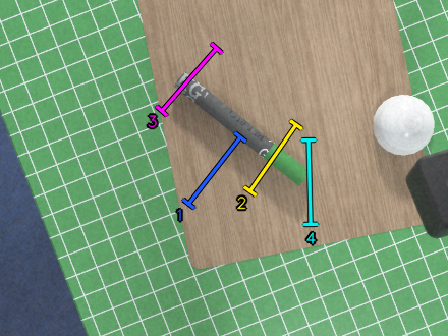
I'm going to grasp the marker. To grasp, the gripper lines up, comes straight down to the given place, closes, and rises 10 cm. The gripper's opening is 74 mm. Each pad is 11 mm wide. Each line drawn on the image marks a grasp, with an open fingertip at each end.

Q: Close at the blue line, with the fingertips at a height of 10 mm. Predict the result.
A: A finger hits the marker on the way in.
